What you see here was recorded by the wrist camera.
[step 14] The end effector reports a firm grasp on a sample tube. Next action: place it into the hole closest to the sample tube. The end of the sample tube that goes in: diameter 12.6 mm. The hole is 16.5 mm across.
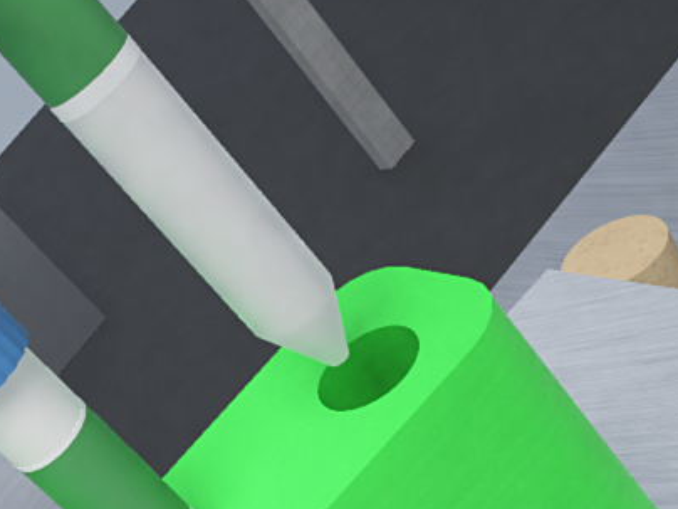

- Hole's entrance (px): (366, 367)
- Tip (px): (338, 357)
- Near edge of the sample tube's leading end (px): (342, 362)
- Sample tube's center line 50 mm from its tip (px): (108, 95)
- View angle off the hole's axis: 57°
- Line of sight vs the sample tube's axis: 58°
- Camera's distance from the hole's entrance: 17.1 cm
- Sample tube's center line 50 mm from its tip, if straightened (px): (108, 95)
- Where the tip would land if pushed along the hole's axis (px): (369, 393)
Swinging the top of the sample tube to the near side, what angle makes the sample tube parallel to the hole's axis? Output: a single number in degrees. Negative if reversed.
0
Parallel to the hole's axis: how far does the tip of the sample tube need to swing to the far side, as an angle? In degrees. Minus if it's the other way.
0
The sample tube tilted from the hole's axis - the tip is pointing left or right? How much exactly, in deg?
0°
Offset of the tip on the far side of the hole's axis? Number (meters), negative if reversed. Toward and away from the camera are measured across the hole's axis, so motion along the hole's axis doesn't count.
-0.0056
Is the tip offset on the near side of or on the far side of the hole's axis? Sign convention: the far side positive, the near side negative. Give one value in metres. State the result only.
-0.0056
